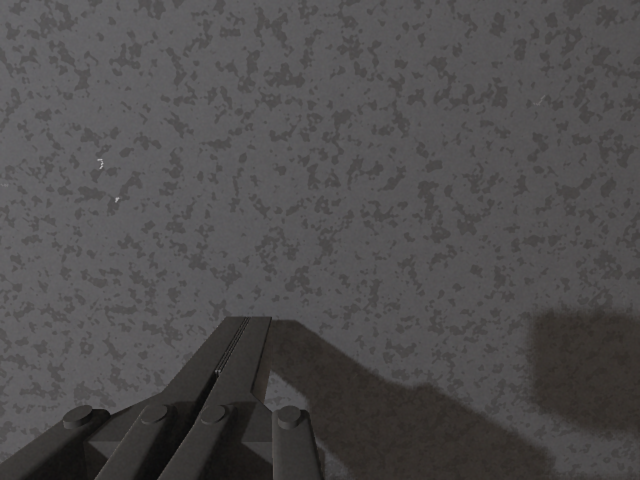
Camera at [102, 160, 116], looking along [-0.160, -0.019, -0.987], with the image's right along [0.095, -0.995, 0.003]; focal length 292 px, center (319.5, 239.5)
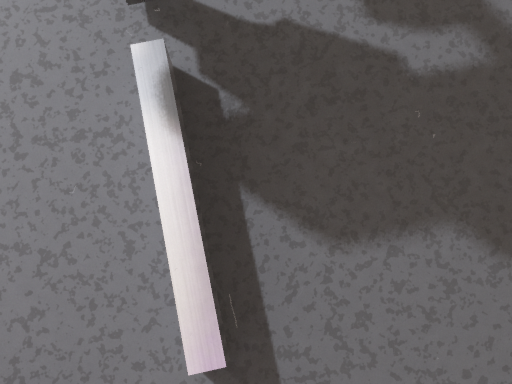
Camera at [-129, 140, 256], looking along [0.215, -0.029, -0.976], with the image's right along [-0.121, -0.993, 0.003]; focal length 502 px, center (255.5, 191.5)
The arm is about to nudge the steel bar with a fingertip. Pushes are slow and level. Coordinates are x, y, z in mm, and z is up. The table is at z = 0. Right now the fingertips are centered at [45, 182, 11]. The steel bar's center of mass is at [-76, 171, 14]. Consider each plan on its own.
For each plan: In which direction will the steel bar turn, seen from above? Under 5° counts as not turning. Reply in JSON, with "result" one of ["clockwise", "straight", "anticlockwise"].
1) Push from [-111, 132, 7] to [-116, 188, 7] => {"result": "clockwise"}
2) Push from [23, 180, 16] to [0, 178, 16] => {"result": "straight"}
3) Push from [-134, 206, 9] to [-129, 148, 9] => {"result": "anticlockwise"}
